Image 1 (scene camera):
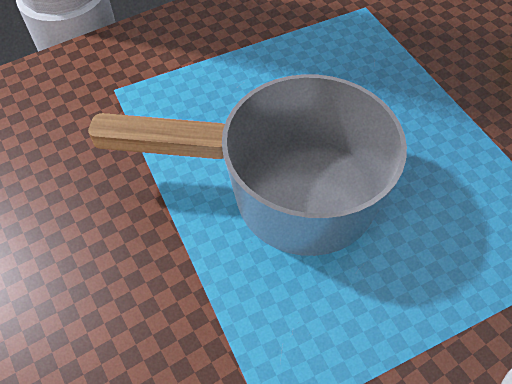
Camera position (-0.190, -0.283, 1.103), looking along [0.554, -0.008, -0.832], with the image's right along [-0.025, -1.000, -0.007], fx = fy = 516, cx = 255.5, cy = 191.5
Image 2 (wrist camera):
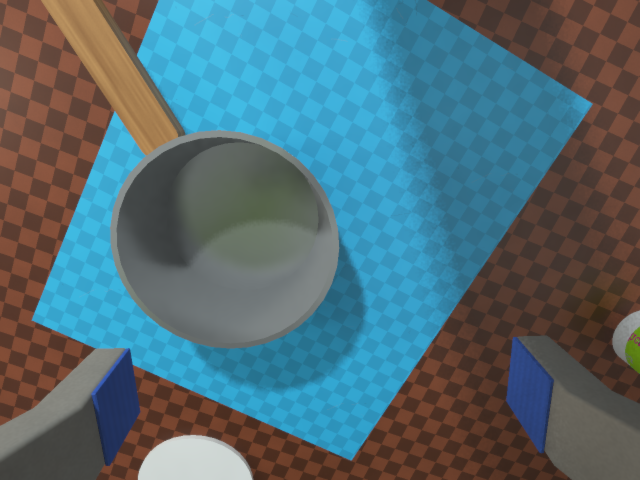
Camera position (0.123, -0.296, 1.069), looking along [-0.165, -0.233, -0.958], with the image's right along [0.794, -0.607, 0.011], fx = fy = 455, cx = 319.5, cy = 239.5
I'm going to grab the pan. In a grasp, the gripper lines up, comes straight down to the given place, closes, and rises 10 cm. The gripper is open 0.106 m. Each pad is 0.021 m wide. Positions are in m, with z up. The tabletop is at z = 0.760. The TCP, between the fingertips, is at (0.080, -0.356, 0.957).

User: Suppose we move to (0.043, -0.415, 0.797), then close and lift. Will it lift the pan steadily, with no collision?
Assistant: No
